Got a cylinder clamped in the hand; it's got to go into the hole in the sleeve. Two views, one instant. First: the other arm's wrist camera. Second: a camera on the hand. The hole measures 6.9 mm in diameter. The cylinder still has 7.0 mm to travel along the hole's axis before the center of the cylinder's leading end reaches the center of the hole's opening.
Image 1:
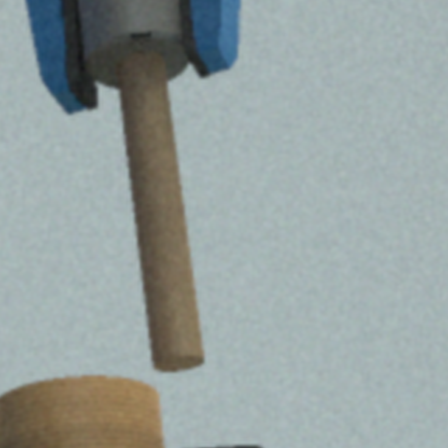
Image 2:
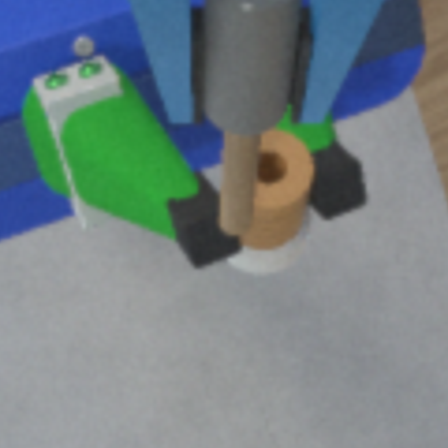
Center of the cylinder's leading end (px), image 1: [178, 364]
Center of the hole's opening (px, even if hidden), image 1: [75, 404]
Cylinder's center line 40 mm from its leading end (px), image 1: [135, 28]
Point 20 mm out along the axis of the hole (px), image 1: [60, 214]
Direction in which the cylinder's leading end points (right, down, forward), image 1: [0.11, 0.96, -0.26]
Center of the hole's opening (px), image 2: [268, 167]
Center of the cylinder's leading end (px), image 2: [235, 220]
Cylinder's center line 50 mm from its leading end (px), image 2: [250, 37]
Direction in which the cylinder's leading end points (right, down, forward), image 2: [-0.01, 0.56, 0.83]
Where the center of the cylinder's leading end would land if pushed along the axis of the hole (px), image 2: [234, 238]
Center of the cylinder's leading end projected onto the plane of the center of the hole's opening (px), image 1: [185, 427]

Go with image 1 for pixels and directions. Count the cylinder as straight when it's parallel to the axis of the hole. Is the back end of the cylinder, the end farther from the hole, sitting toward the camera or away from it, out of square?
Toward the camera

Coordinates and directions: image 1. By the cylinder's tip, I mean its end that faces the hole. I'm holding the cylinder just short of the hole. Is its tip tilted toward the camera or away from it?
Away from the camera.

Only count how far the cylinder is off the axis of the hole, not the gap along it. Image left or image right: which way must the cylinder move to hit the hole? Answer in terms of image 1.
Image left

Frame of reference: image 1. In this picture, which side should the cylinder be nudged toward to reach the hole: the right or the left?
It should be nudged toward the left.

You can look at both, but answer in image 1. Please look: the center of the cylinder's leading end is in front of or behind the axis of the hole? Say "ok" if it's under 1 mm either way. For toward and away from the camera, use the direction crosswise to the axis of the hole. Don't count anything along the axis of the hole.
Behind

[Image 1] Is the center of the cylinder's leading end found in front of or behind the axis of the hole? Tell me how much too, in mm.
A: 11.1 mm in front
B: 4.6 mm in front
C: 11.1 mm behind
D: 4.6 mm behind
C
